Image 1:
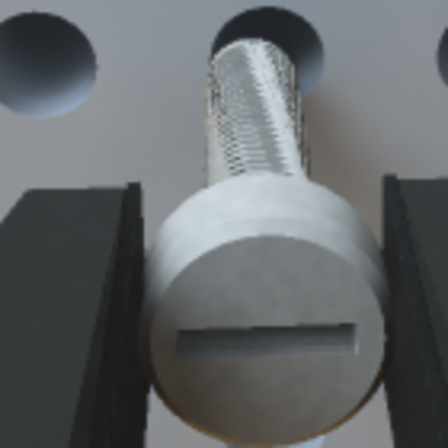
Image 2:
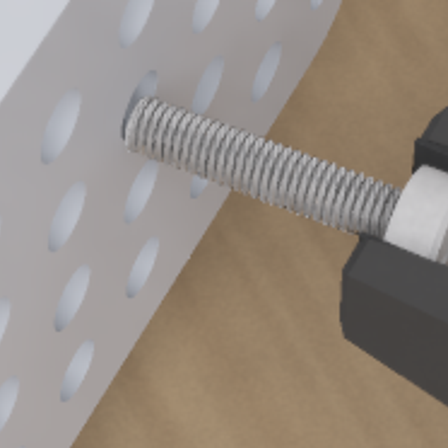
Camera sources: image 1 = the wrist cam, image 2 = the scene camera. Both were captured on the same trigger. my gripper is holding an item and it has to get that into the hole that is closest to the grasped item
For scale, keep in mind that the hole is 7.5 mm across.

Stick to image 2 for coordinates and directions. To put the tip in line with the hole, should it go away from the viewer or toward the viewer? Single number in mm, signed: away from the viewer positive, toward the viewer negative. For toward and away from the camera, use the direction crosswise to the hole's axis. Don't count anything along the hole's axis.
-0.5

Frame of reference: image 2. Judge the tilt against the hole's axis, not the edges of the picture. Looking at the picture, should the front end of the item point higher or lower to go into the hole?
higher

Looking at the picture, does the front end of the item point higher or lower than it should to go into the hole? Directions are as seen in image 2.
lower

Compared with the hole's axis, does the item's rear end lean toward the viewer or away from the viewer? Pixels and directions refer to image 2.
toward

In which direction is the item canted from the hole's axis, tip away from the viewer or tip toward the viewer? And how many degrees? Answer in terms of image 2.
away, 3.9 degrees
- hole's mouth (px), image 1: [267, 60]
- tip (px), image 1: [251, 80]
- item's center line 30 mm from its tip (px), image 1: [265, 294]
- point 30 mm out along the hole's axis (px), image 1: [282, 314]
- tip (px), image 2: [137, 122]
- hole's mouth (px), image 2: [139, 105]
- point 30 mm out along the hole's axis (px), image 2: [412, 225]
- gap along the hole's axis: 0.4 mm
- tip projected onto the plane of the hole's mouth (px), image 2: [134, 121]
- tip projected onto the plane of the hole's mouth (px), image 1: [251, 78]

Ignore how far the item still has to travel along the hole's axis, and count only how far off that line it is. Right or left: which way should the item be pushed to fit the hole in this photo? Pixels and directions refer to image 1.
It should be pushed to the right.

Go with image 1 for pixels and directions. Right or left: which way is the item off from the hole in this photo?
It's off to the left.
